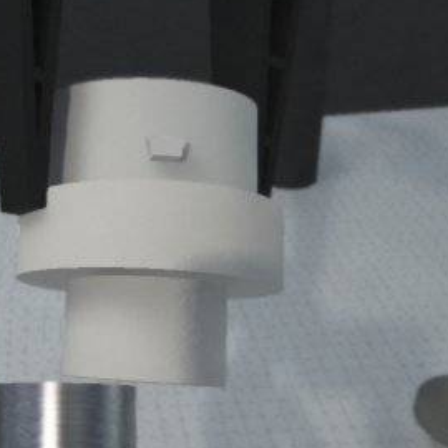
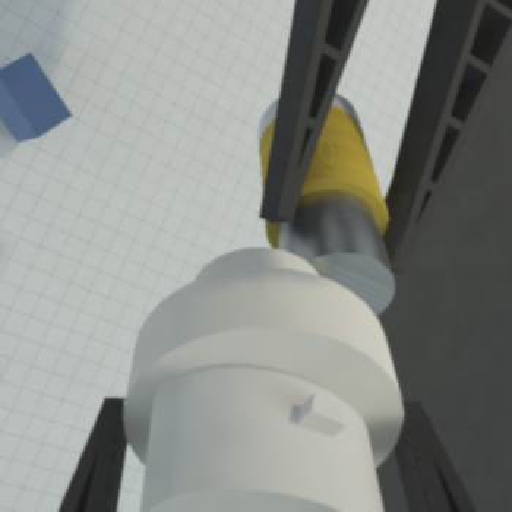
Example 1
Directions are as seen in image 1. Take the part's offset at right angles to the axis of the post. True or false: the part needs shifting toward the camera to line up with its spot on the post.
True
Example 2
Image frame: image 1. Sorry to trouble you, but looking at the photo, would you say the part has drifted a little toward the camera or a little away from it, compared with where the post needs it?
away
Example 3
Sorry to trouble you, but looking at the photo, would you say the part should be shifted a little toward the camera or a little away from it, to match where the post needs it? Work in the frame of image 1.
toward
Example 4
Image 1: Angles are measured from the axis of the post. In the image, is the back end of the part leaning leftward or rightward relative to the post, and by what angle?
Rightward, 3.1°
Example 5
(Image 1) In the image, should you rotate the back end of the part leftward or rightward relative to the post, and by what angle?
Leftward, 3.1°
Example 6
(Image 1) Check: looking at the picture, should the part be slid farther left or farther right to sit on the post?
Farther left
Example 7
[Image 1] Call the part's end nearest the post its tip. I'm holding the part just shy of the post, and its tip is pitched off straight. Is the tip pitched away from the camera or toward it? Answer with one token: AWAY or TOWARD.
AWAY
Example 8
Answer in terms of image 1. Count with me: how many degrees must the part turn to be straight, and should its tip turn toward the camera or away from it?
3.4 degrees, toward the camera.
